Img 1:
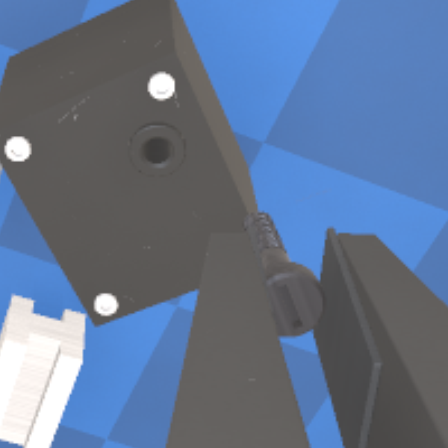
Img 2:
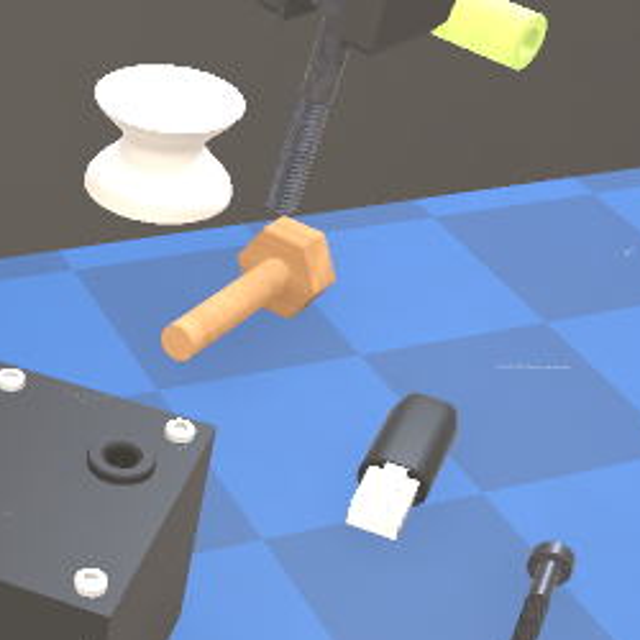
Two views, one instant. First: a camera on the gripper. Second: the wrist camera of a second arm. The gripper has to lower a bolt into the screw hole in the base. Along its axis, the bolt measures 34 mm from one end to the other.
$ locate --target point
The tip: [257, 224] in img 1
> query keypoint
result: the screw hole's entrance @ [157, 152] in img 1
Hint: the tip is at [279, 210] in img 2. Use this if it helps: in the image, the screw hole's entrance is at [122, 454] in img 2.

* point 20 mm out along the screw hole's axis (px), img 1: [159, 195]
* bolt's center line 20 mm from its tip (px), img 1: [275, 268]
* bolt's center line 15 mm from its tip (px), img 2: [310, 113]
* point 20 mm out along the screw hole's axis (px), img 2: [134, 362]
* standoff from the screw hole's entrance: 51 mm
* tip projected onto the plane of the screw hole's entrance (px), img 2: [226, 472]
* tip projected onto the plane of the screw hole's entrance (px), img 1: [230, 103]

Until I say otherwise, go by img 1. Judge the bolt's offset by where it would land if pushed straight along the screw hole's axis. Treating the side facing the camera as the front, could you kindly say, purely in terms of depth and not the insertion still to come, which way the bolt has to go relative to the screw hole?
Toward the back

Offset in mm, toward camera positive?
9 mm

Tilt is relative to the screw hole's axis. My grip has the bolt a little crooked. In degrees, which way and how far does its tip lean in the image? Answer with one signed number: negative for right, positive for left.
2°

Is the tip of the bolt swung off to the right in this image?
No.

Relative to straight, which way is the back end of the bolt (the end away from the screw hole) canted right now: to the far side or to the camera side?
Camera side

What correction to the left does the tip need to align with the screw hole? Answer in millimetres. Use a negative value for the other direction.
17

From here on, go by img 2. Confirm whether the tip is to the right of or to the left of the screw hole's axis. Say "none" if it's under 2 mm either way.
right

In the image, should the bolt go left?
Yes
